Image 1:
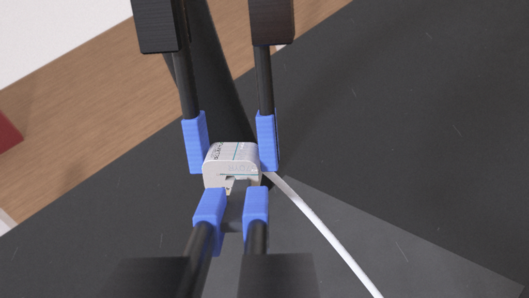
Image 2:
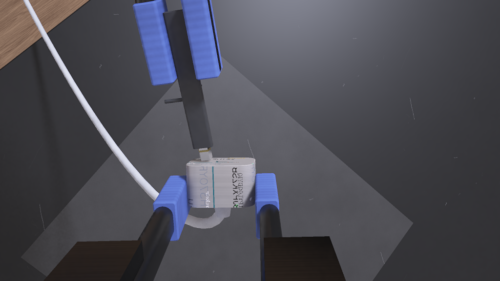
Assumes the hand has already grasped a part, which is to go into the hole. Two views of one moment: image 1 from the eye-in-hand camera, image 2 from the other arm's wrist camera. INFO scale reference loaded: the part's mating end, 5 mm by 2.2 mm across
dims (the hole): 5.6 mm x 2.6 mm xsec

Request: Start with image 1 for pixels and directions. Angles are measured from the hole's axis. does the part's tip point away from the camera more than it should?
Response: yes

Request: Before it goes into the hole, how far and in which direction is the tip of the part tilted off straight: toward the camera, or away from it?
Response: 20.8° away from the camera

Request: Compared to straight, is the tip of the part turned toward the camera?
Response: No

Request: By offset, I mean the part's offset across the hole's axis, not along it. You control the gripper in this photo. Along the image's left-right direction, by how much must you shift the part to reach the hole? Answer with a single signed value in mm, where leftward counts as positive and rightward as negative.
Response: +5.9 mm

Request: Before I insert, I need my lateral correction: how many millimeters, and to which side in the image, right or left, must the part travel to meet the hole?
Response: 5.9 mm, left

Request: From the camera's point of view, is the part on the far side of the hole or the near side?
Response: The near side

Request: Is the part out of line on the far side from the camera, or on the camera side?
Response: On the camera side, 1.7 mm.
